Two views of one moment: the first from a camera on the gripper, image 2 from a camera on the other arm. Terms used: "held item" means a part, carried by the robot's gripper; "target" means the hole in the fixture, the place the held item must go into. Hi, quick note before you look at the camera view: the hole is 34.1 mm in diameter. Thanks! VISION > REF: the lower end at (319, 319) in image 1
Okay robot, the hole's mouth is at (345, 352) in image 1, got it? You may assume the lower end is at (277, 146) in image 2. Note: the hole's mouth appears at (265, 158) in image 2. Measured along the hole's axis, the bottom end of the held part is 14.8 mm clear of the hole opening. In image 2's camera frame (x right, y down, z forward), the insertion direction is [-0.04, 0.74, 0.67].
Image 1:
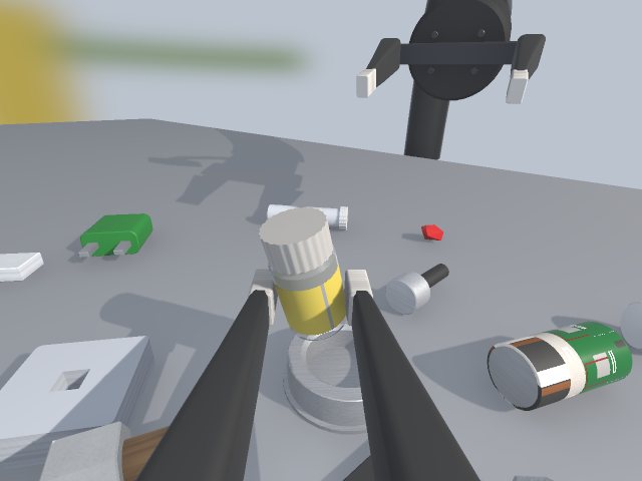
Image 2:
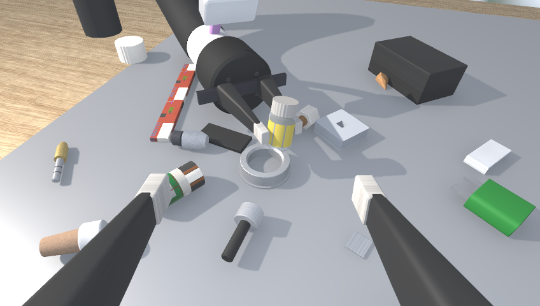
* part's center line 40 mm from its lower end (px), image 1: (297, 240)
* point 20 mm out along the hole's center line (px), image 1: (348, 313)
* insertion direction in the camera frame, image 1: [-0.02, 0.91, 0.41]
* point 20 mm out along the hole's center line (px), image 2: (265, 143)
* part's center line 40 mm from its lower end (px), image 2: (284, 107)
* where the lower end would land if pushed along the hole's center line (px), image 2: (276, 157)
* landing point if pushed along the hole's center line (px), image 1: (318, 347)
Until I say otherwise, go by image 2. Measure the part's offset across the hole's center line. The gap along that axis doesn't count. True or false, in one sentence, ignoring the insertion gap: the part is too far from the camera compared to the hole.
True, it is too far from the camera.
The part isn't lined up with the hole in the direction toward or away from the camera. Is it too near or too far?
Too far
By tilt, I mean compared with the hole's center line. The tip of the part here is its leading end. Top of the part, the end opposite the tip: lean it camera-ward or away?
Camera-ward
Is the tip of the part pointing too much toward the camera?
Yes
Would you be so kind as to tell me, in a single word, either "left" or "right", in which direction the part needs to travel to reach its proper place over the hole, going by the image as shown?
left
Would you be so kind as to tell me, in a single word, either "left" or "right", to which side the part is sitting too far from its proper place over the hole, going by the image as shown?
right
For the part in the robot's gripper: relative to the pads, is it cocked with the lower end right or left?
left
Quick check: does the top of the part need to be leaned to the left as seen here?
Yes.
